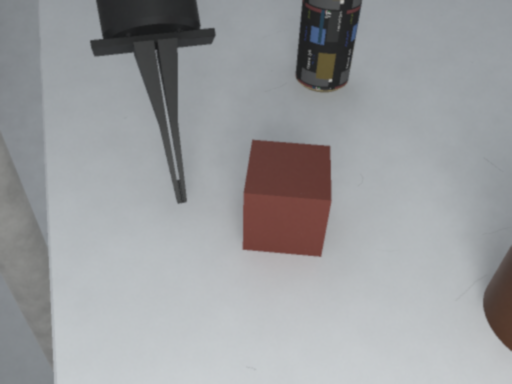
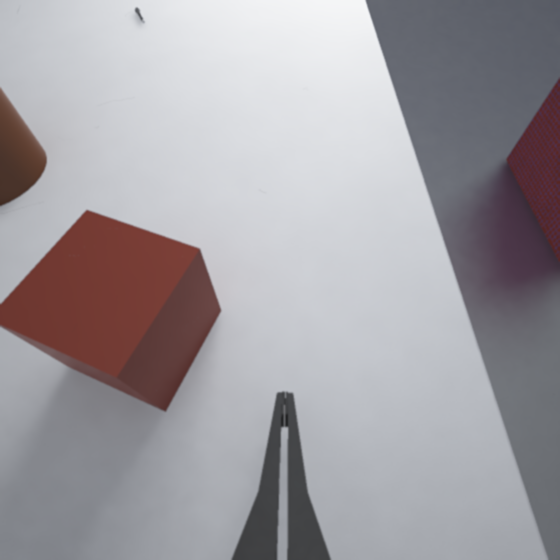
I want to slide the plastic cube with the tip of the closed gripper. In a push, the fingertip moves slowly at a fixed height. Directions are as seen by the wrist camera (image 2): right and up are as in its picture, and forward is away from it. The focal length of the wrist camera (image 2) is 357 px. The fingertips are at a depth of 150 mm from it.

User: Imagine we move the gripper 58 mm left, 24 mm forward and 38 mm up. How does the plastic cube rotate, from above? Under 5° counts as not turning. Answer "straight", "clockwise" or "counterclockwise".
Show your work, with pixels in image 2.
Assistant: The push goes from [285, 397] to [164, 303].
In image 2, it goes mostly left.
The center of mass is at [127, 313]. Projected to the push's height, it's at [141, 329].
The push's line passes above the center of mass.
Pushing left, above the center of mass, turns it counterclockwise.
Answer: counterclockwise
